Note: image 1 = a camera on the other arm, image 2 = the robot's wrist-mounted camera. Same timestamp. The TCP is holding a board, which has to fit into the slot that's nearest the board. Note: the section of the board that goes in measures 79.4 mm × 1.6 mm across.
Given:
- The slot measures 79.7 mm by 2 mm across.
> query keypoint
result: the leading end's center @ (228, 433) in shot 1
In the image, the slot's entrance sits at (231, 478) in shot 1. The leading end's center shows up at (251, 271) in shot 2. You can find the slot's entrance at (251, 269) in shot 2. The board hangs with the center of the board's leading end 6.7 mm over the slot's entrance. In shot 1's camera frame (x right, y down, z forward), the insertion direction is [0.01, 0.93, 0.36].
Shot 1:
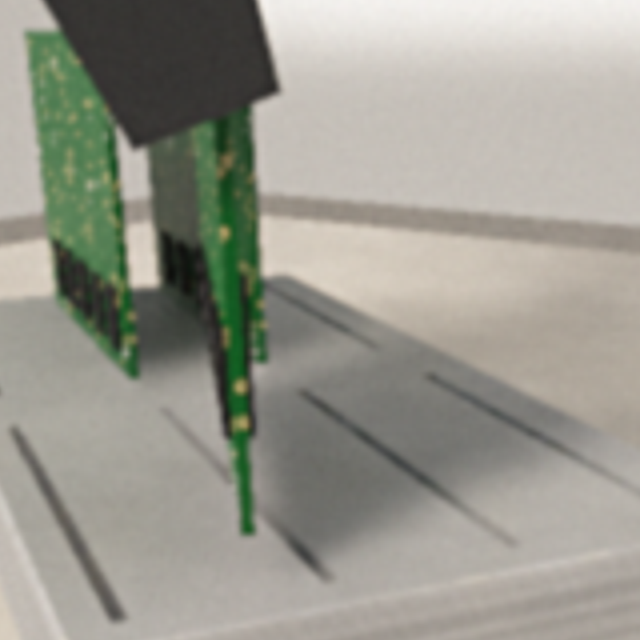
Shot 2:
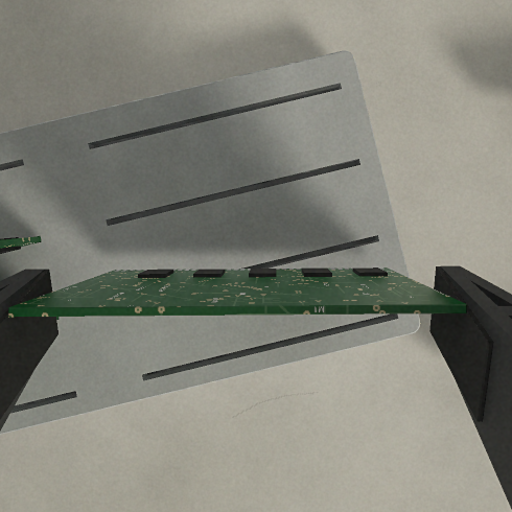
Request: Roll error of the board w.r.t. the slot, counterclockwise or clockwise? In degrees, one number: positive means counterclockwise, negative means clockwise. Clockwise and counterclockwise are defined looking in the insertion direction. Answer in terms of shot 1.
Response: -13
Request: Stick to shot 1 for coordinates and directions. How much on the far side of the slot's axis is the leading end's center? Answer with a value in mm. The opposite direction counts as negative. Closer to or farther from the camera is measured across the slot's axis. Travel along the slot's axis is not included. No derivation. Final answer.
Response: 0.0
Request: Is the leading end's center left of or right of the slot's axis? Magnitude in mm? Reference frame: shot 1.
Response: 0.0 mm
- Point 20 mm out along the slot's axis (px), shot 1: (221, 338)
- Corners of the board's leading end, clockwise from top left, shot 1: (210, 366), (220, 366), (254, 530), (240, 531)
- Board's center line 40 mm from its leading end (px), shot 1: (207, 133)
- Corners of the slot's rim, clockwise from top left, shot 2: (128, 295), (373, 236), (375, 242), (129, 302)
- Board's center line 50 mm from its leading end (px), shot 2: (242, 297)
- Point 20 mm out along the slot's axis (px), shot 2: (249, 276)
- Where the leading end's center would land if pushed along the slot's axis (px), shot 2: (251, 269)
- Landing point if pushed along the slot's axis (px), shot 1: (231, 478)
